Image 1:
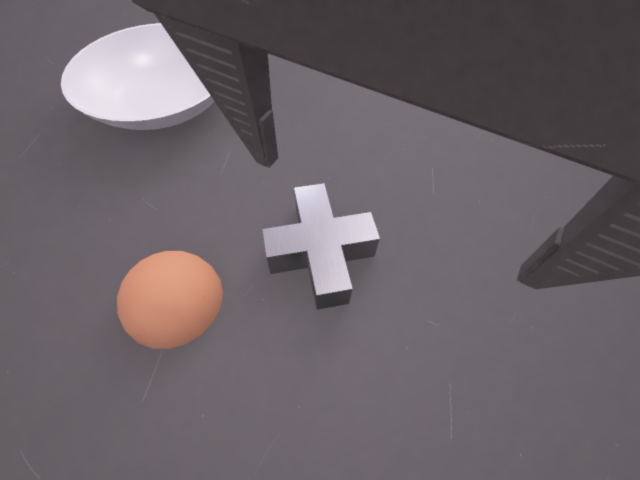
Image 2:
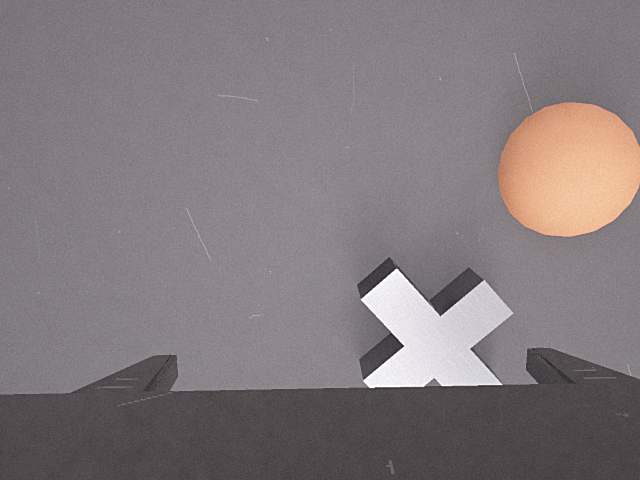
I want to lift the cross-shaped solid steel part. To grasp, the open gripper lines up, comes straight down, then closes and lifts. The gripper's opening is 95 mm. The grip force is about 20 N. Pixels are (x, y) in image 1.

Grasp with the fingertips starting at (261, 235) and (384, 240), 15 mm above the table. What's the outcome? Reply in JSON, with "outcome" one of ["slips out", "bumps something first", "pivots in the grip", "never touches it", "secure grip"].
{"outcome": "secure grip"}
